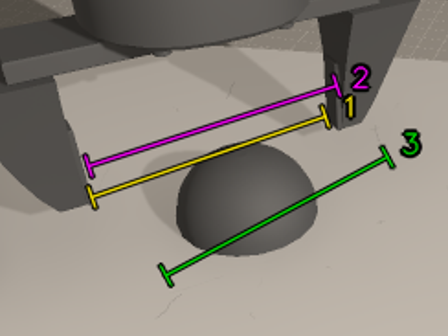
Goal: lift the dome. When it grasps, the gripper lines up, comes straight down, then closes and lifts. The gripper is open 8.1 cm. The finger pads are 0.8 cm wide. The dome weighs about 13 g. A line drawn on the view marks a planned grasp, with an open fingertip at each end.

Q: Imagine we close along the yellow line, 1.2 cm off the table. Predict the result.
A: A finger catches its edge, and pushes it aside.
